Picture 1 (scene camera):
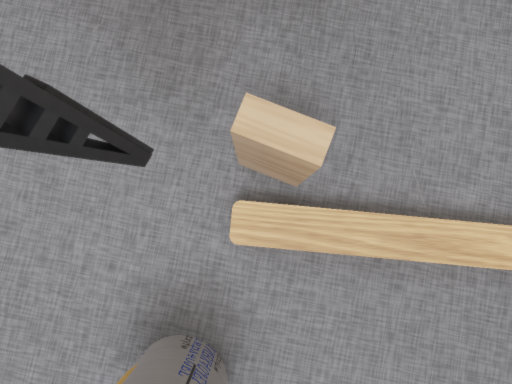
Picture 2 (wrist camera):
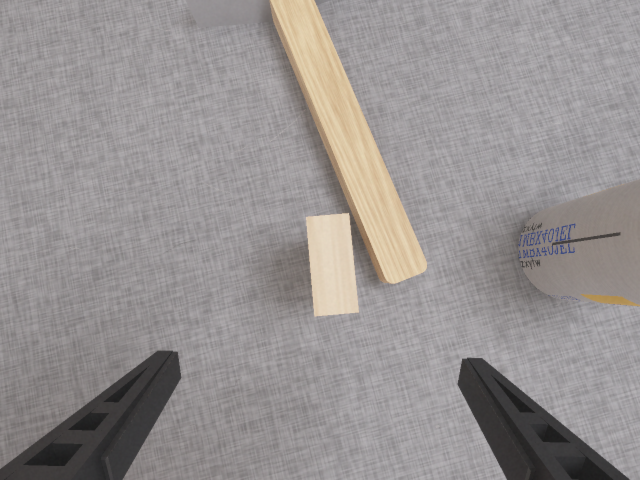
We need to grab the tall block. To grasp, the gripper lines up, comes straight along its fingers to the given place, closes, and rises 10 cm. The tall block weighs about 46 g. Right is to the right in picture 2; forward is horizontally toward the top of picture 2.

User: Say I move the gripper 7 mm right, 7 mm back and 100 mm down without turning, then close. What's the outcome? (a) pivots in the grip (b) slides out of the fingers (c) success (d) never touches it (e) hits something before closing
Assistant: d

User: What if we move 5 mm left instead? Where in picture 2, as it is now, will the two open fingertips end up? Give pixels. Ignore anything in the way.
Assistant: (163, 364) and (442, 371)

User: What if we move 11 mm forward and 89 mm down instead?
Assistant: (245, 306) and (395, 309)

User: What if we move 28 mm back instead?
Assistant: (175, 458) and (463, 466)

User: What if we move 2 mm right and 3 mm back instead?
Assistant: (185, 373) and (465, 379)

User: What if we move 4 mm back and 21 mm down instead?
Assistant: (202, 362) and (436, 367)

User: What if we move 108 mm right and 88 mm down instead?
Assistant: (432, 325) and (585, 329)
